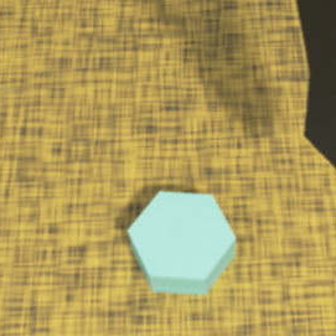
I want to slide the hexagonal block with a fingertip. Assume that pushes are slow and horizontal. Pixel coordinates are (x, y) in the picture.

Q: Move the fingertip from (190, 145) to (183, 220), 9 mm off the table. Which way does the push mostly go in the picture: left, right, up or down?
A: down

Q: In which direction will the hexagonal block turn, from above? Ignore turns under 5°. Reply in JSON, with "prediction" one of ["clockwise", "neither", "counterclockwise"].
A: {"prediction": "neither"}
